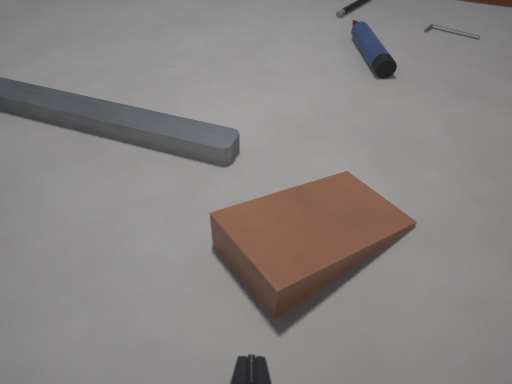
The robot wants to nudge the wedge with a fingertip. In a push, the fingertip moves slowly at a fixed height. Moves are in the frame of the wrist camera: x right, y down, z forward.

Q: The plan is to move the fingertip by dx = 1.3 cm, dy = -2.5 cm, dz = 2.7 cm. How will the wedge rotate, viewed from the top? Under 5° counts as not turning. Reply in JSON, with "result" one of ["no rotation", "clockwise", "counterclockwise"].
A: {"result": "no rotation"}
